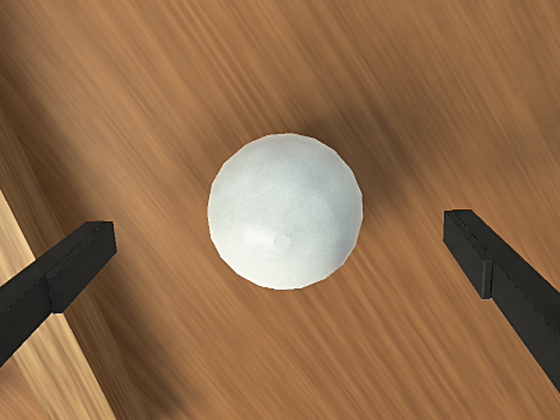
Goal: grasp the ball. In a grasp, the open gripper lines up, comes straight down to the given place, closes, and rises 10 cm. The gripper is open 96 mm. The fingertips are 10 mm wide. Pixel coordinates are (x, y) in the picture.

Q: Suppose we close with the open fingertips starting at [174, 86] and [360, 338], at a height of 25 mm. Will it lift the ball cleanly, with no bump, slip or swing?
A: Yes
